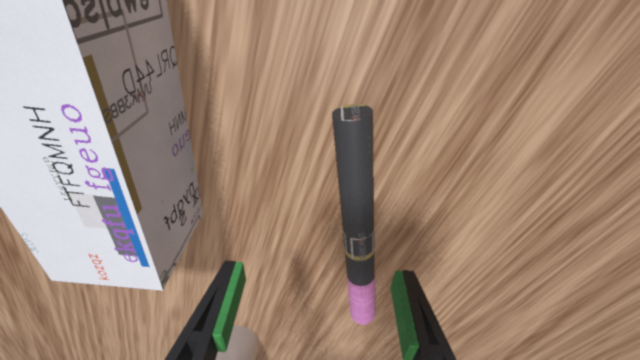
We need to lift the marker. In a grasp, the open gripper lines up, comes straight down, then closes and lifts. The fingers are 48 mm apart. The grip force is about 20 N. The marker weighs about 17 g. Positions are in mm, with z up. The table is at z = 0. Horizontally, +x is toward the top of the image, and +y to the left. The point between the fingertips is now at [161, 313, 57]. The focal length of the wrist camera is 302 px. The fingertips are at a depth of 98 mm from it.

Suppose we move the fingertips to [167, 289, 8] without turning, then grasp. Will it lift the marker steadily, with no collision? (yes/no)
yes
